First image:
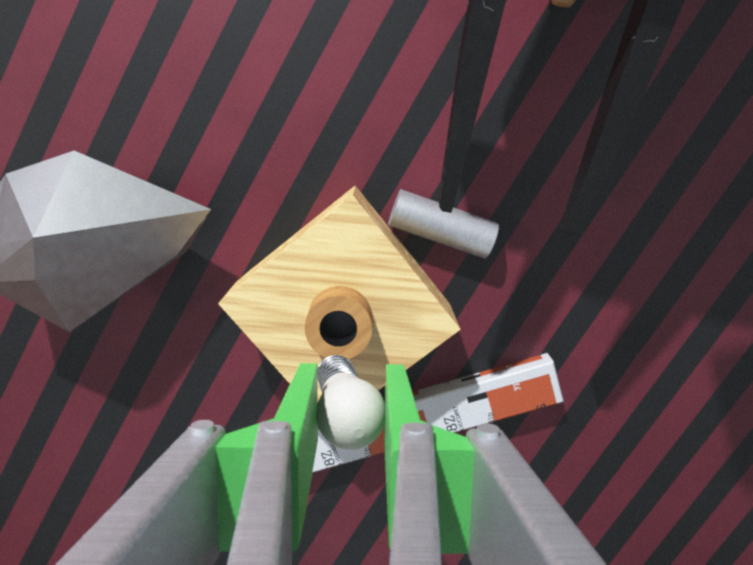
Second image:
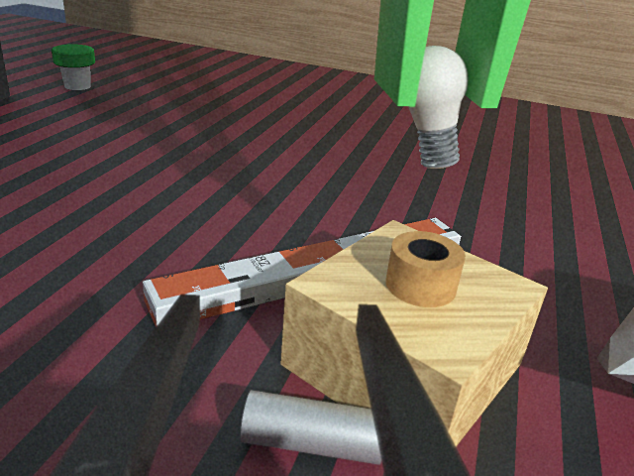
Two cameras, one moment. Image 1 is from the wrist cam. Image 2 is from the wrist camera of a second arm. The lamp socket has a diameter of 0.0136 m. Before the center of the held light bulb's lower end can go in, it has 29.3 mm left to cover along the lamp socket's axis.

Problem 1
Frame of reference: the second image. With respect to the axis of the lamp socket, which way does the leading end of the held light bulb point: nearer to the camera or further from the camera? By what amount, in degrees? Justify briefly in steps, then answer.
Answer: If it were straight, the held light bulb would be seen about 69° from end-on
It's seen about 70° from end-on
Its tail end leans 70 - 69 = 1° further from the camera, so its leading end points nearer to the camera
=> 1 deg nearer
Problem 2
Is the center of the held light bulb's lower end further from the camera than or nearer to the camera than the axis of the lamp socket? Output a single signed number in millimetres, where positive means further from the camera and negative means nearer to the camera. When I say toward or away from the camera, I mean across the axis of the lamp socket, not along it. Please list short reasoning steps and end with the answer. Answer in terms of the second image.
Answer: The second image: leading end at (440, 161), lamp socket at (428, 249)
The first image: leading end at (334, 370), lamp socket at (338, 328)
Let g be the gap along the axis, d the offset away from the second image's camera, and s the offset to the right in the second image
s ≈ -2.1 mm
In the second image it looks 27.1 mm out along the axis: 0.86 g + 0.5 d = 27.1
In the first image it looks 13.2 mm out along the axis: 0.32 g + 0.9 d - 0.29 s = 13.2
Solving: g = 29.5 mm, d = 3.5 mm
=> 3.5
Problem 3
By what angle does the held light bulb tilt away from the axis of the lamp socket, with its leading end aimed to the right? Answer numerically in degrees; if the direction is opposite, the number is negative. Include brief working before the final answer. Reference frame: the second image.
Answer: Leading end at (440, 161)
30 mm back along its center line: (431, 62)
If it were straight, that would be at (460, 63)
The difference has a component of 28.9 px to the left
At about 3.59 px/mm, that's 28.9 / 3.59 = 8.1 mm
Its tail end leans asin(8.1 / 30) = 16° that way, so its leading end points to the right
=> 16
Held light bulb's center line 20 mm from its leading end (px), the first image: (347, 404)
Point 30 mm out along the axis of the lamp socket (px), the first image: (333, 359)
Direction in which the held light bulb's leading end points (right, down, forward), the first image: [-0.25, -0.36, 0.90]
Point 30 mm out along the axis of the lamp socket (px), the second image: (446, 165)
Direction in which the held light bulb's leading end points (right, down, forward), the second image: [0.18, 0.88, 0.44]
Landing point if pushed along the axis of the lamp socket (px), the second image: (423, 243)
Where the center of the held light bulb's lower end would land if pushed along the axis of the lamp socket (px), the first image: (339, 339)
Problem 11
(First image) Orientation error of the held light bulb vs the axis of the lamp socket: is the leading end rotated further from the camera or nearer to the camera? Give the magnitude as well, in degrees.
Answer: 5 deg nearer
